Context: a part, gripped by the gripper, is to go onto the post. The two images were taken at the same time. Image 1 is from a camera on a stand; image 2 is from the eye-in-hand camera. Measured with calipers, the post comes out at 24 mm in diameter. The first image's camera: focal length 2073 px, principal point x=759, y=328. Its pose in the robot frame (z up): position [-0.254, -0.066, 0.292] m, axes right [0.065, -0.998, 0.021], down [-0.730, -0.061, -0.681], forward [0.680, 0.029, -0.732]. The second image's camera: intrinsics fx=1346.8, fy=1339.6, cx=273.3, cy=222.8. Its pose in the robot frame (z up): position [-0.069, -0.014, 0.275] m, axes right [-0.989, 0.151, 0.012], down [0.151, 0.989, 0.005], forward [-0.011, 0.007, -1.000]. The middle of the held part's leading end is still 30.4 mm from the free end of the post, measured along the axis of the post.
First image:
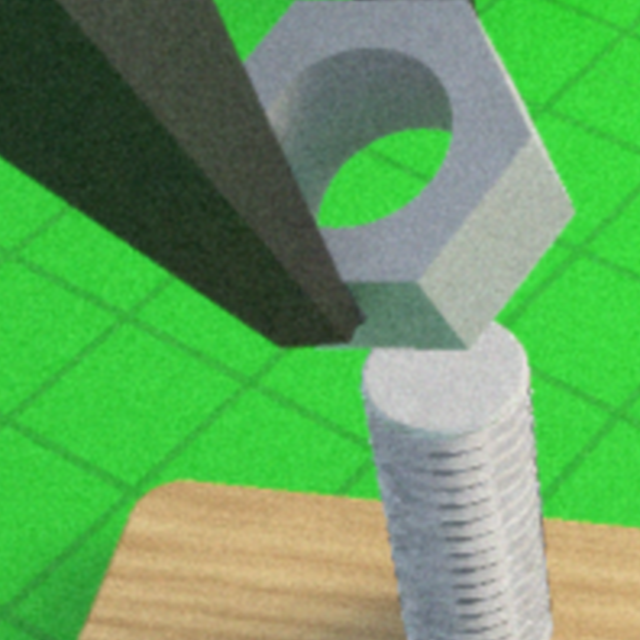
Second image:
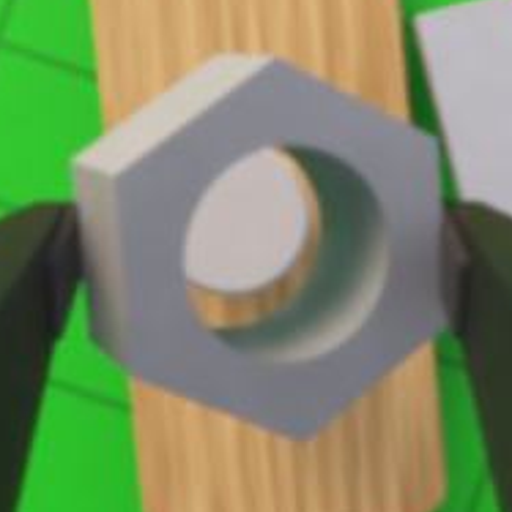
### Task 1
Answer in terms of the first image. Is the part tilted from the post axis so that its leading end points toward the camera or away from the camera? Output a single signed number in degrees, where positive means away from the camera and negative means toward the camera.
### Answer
16

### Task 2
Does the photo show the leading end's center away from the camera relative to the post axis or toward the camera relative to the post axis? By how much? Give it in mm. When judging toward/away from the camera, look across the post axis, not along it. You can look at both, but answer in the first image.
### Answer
0.4 mm away

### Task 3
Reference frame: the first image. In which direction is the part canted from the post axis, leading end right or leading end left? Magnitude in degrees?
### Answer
15° right

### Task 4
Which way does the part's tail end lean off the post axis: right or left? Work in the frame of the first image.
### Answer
left
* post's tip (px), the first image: x=444, y=370
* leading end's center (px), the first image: x=409, y=212
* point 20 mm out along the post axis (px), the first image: x=430, y=269
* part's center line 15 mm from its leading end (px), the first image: x=369, y=157
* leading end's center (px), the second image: x=229, y=231
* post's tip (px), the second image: x=231, y=217
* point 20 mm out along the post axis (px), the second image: x=228, y=217
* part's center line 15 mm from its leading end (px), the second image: x=272, y=248
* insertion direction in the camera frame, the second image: [-0.01, -0.01, 1.00]
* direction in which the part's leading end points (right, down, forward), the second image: [-0.36, -0.12, 0.92]
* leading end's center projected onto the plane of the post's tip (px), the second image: x=233, y=229
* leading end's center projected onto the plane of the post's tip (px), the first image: x=431, y=369
